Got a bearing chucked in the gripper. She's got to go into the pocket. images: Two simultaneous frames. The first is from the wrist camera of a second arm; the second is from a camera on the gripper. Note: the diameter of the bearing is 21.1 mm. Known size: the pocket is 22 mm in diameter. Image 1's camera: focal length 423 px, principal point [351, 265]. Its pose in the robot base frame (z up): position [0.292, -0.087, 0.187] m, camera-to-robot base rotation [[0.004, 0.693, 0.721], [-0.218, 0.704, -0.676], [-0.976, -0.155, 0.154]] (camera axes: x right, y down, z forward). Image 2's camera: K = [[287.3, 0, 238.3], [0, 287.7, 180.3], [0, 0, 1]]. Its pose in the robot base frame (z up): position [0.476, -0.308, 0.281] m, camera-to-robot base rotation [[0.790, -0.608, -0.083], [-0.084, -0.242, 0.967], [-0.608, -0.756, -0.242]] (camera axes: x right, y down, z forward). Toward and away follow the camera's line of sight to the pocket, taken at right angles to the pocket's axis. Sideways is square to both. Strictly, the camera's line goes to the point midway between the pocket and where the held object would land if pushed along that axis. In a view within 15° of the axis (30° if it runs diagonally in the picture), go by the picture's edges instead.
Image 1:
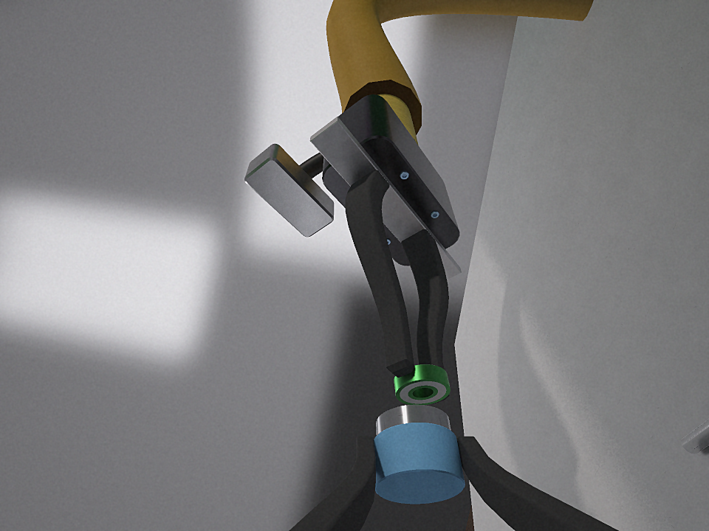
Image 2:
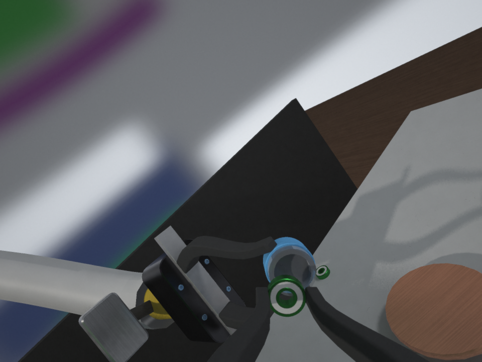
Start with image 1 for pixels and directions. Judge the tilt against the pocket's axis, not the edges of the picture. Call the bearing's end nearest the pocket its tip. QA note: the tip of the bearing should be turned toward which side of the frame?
Left
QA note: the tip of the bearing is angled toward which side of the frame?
Right
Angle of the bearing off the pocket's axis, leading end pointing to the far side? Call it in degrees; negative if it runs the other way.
3
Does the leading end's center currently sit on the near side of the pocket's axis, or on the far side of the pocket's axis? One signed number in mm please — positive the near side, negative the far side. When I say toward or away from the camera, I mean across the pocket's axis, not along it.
9.0
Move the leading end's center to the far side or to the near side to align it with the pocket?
Far side
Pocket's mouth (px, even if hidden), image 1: [412, 423]
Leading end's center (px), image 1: [422, 392]
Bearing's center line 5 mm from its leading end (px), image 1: [420, 381]
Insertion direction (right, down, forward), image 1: [0.00, 0.68, -0.73]
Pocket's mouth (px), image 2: [292, 272]
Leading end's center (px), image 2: [285, 293]
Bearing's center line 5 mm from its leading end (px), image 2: [286, 297]
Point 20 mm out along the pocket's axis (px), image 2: [299, 286]
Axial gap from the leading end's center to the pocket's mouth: 7.3 mm
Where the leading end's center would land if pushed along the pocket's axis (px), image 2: [283, 287]
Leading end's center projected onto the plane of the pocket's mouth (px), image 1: [425, 410]
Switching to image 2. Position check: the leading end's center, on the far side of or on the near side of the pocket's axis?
Far side
